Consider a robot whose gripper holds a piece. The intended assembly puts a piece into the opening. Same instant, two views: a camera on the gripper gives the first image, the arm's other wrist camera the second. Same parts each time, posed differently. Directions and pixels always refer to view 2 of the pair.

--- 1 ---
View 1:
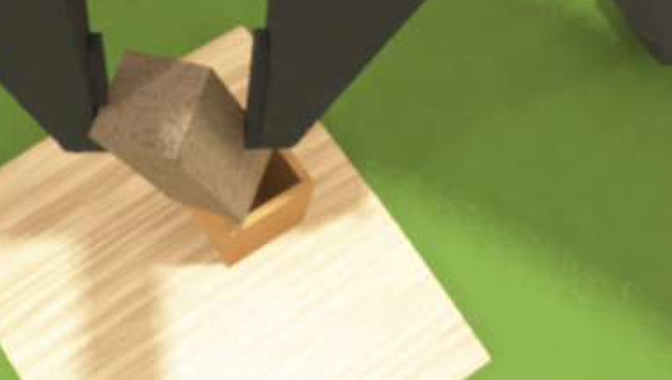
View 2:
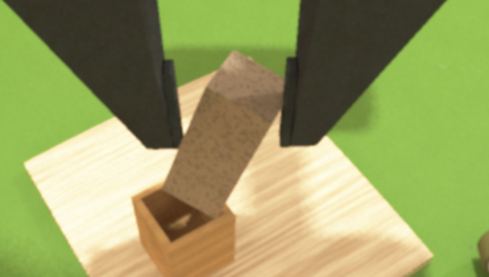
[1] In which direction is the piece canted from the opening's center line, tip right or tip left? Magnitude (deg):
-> Left, 19 degrees
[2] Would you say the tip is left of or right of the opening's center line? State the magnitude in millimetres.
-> Right, 4.7 mm
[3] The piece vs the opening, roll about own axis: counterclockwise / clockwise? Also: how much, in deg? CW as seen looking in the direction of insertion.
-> Counterclockwise, 34 degrees
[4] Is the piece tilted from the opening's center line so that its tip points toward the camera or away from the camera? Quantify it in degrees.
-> 0 degrees
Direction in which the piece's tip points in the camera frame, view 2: [-0.35, 0.44, 0.83]

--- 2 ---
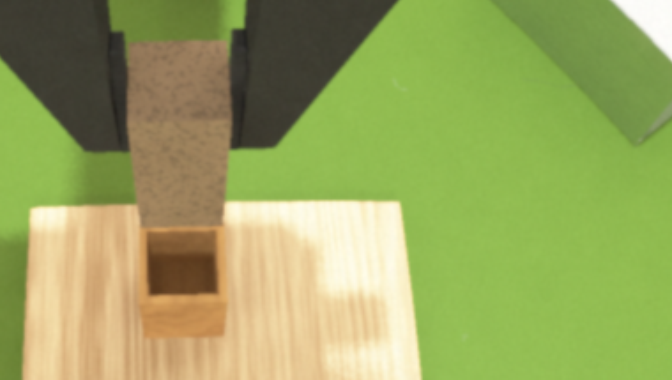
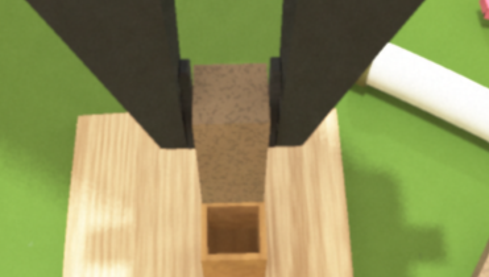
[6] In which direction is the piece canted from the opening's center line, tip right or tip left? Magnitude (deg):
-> 0 degrees
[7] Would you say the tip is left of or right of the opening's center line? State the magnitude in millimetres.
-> 0.0 mm
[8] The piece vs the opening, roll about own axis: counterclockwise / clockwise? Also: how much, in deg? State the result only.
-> 0 degrees
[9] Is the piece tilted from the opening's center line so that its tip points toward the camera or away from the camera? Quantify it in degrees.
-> 0 degrees
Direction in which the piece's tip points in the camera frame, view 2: [-0.01, 0.30, 0.95]

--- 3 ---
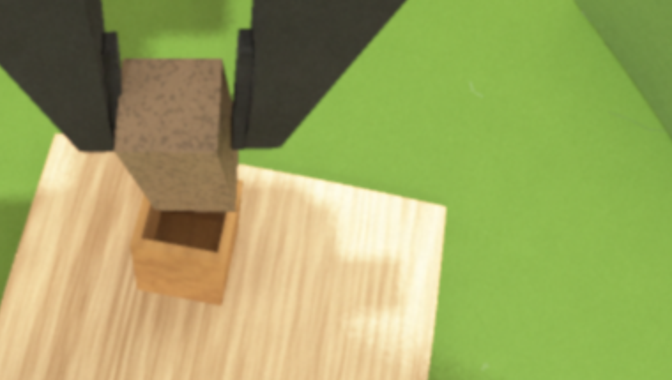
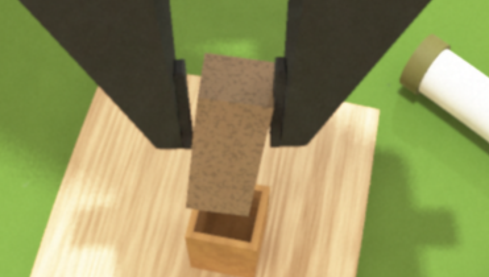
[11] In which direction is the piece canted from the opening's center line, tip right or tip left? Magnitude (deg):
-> Left, 8 degrees
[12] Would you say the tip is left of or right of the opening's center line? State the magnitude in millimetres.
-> Left, 1.8 mm
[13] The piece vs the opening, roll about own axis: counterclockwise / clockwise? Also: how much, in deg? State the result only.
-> Counterclockwise, 8 degrees
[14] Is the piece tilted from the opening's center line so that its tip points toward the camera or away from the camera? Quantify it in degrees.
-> Toward, 13 degrees
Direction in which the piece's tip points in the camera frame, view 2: [-0.14, 0.51, 0.85]

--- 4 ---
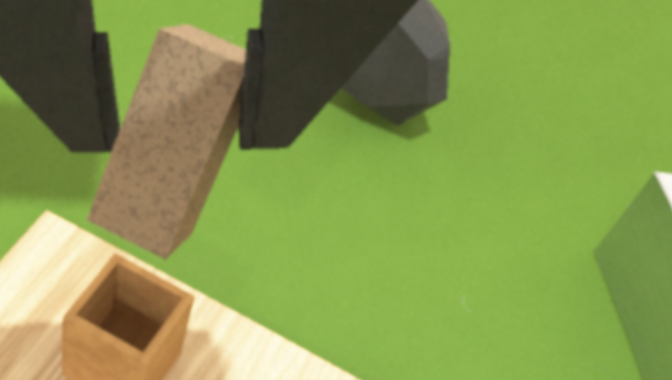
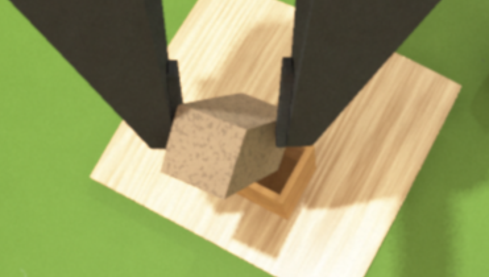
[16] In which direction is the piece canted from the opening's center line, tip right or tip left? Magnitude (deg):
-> Right, 21 degrees
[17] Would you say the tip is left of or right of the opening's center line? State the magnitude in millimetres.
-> 0.0 mm
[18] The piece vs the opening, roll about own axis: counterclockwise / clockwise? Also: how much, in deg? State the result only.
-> Counterclockwise, 4 degrees
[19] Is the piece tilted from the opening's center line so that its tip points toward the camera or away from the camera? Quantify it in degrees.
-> Away, 21 degrees
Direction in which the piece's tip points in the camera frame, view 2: [0.36, -0.36, 0.86]
